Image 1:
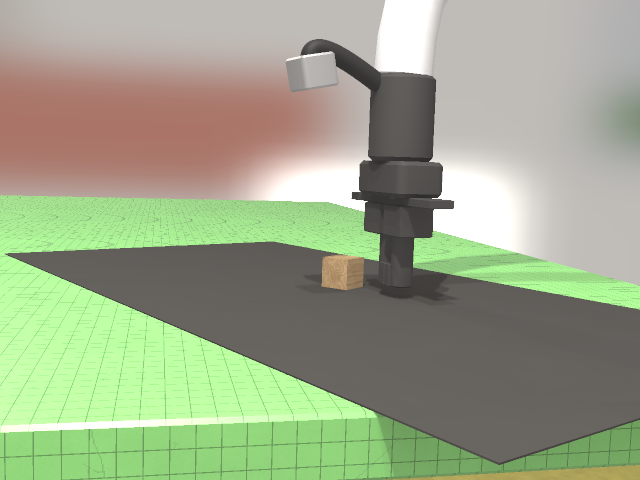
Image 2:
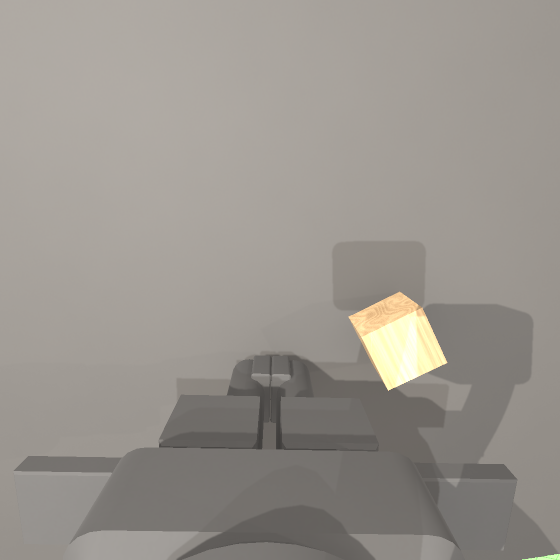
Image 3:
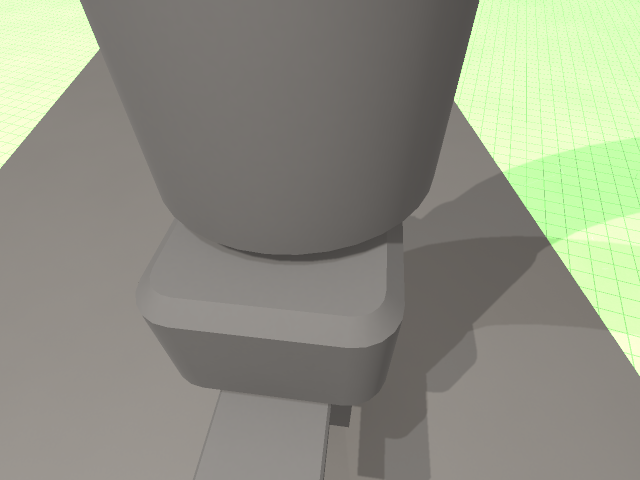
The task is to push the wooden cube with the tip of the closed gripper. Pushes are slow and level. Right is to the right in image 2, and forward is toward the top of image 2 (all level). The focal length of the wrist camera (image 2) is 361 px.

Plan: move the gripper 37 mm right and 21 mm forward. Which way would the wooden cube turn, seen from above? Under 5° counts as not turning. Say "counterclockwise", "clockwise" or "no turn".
clockwise
